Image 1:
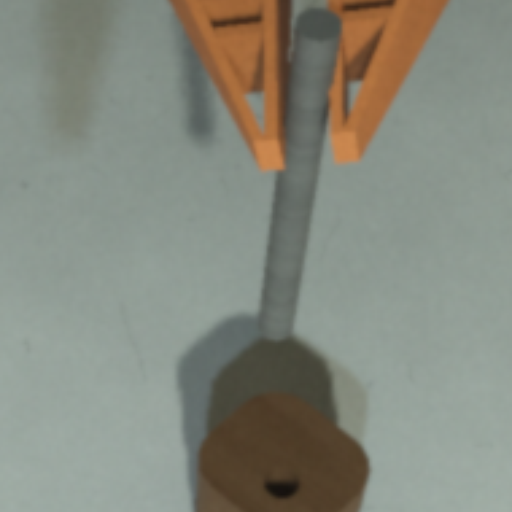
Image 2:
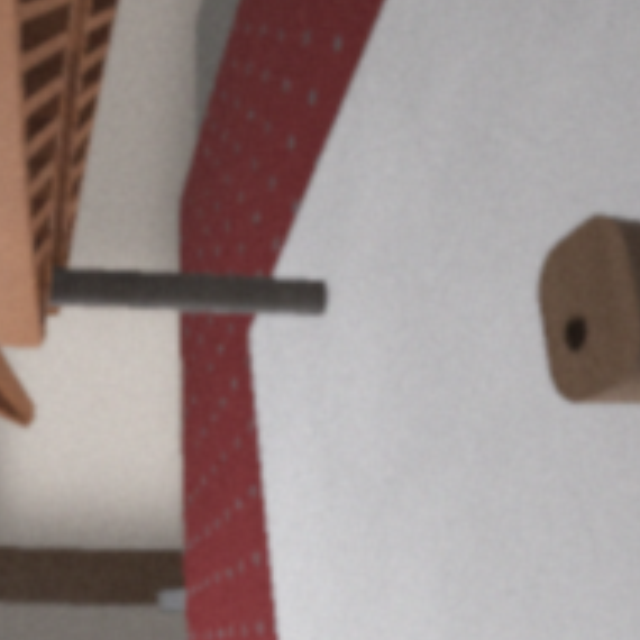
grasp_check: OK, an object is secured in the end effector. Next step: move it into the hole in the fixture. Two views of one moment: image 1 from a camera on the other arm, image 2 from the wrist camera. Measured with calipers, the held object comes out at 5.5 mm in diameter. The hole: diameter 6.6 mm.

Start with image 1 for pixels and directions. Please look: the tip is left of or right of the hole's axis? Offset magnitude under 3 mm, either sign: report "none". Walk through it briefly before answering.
Tip at (275, 325), hole at (281, 483)
Gap along the axis ≈ 43.1 mm
Pushed straight in, it lands at (257, 476)
Its miss has a component of 24.7 px left
Scale that way ≈ 5.52 px/mm
Offset = 24.7 / 5.52 = 4.5 mm
=> Left
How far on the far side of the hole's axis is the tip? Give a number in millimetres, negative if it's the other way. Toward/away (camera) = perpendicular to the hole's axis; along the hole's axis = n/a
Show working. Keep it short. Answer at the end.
Image 1: tip at (275, 325), hole at (281, 483)
Image 2: tip at (322, 298), hole at (575, 332)
Let g be the gap along the axis, d the offset away from image 1's camera, and s the offset to the right in image 1
s ≈ -4.5 mm
In image 1 it looks 23.5 mm out along the axis: 0.53 g + 0.85 d + 0.01 s = 23.5
In image 2 it looks 36.9 mm out along the axis: 0.81 g - 0.32 d - 0.49 s = 36.9
Solving: g = 43.1 mm, d = 0.8 mm
=> +0.8
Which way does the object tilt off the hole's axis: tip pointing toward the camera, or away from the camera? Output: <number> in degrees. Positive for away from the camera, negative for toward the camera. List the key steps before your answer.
If it were straight, the object would be seen about 39° from end-on
It's seen about 39° from end-on
Its back end leans 39 - 39 = 0°
=> 0
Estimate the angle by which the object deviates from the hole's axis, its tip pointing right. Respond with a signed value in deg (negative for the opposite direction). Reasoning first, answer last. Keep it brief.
Tip at (275, 325)
50 mm back along its center line: (314, 59)
If it were straight, that would be at (307, 57)
The difference has a component of 6.5 px right
At about 8.45 px/mm, that's 6.5 / 8.45 = 0.8 mm
Its back end leans asin(0.8 / 50) = 1° that way, so its tip points left
=> -1
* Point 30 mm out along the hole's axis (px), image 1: (296, 384)
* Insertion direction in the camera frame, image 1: [-0.03, 0.46, 0.89]
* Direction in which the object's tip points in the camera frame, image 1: [-0.04, 0.45, 0.89]
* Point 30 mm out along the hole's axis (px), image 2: (411, 323)
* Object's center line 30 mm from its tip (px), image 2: (117, 288)
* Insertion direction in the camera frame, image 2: [0.97, 0.05, 0.26]
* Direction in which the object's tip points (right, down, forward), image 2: [0.96, 0.03, 0.27]
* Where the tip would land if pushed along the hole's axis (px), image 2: (564, 313)
